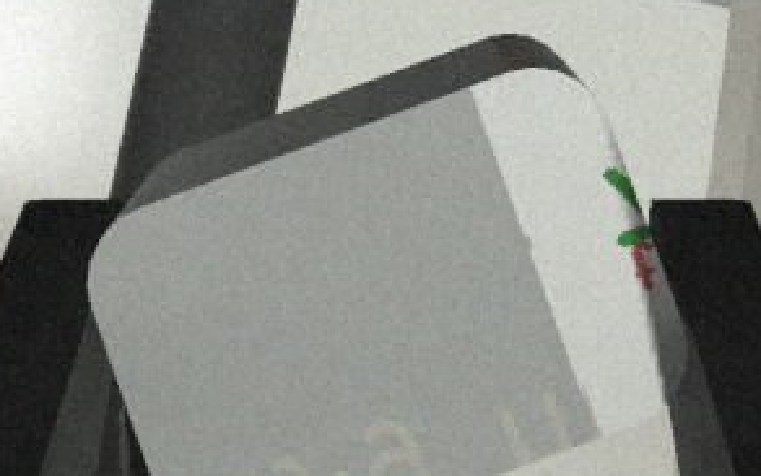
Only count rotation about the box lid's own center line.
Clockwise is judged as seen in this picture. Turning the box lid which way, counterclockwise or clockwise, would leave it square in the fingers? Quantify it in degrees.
20 degrees clockwise
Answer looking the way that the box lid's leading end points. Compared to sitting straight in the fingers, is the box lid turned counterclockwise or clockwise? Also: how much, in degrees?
20 degrees counterclockwise
